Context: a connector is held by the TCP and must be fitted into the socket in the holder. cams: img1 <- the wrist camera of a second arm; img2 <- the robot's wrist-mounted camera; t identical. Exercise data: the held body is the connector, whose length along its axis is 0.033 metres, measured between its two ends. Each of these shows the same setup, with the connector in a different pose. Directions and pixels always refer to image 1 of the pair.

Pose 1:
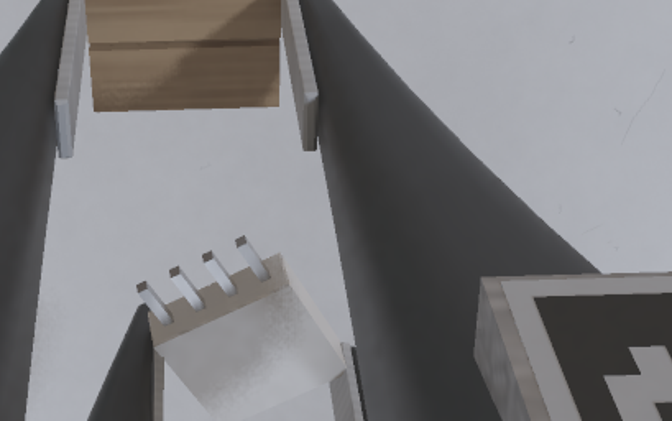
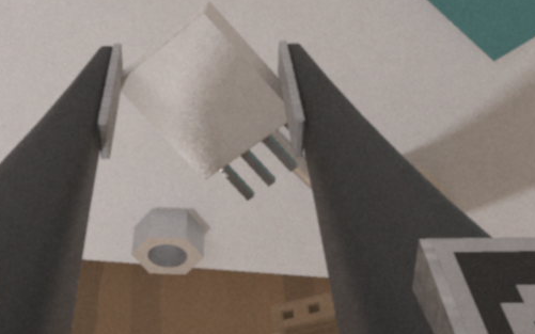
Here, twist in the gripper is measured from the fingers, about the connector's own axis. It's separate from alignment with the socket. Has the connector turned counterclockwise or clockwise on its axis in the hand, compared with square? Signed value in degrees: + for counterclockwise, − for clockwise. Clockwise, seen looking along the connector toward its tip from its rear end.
-14
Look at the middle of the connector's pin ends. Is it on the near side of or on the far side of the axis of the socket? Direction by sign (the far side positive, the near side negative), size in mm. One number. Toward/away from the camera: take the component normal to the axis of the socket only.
0.2
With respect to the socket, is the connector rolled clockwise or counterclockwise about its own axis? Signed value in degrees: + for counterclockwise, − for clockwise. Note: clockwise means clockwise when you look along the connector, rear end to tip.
-8
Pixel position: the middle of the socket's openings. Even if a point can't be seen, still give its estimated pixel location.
[185, 92]
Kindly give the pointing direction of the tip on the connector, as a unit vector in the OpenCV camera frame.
[-0.43, -0.71, -0.55]

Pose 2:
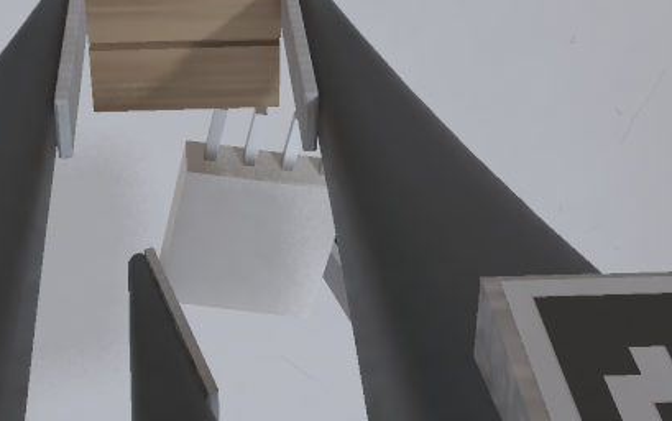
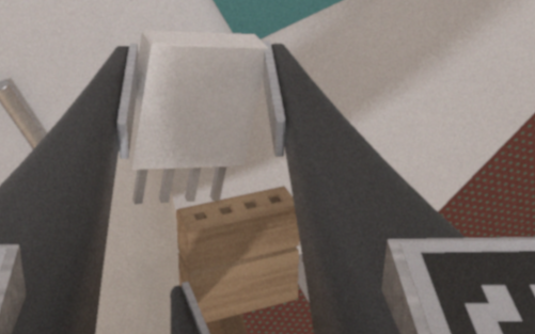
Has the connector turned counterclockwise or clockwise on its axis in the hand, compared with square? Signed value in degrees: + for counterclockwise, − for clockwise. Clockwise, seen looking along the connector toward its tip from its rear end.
19
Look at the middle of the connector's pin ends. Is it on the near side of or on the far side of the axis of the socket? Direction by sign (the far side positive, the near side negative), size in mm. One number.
1.1
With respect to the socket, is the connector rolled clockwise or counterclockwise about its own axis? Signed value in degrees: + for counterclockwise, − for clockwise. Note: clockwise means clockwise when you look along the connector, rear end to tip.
0
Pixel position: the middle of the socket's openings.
[185, 92]
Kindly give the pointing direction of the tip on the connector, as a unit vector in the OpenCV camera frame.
[0.17, -0.85, -0.50]

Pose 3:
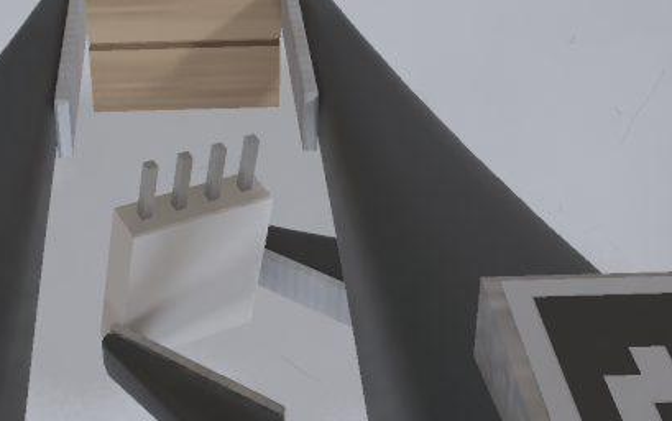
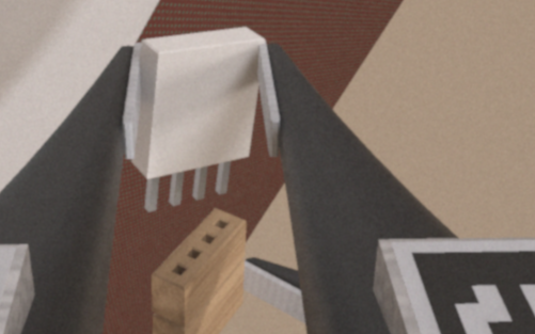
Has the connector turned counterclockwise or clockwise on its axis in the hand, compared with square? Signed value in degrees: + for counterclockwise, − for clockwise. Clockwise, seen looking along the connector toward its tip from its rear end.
31
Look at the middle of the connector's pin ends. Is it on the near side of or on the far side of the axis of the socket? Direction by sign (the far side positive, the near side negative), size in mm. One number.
2.1
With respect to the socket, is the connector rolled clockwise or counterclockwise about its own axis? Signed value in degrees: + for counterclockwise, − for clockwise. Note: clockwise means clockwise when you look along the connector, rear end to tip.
-27
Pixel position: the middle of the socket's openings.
[185, 92]
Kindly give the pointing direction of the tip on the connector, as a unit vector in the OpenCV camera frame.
[0.11, -0.87, -0.48]

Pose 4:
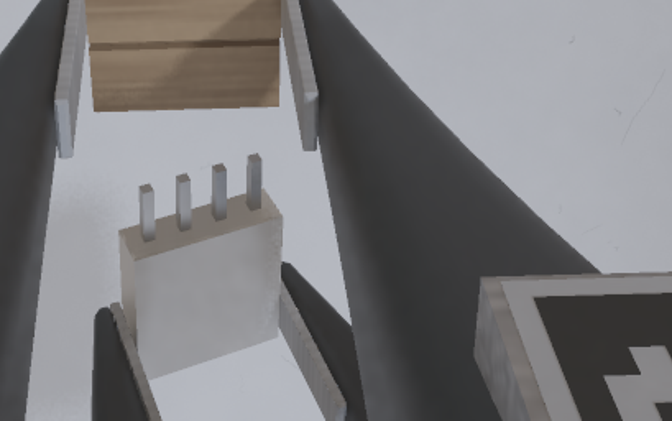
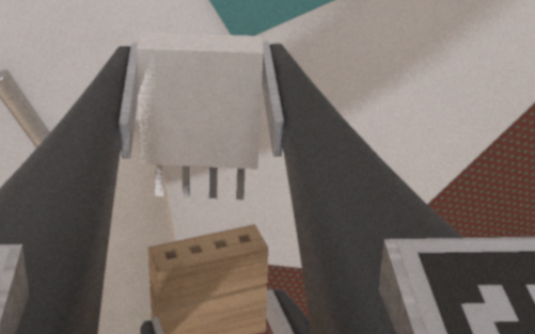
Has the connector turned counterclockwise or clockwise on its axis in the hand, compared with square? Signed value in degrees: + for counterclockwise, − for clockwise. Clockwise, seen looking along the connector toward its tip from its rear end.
-4
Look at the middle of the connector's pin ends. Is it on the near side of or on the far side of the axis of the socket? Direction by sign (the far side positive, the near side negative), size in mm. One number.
-0.4
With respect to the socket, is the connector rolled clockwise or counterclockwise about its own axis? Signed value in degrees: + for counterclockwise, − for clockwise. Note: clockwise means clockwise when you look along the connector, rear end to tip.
-21
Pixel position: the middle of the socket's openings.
[185, 92]
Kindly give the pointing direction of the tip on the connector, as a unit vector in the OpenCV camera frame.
[-0.01, -0.86, -0.51]
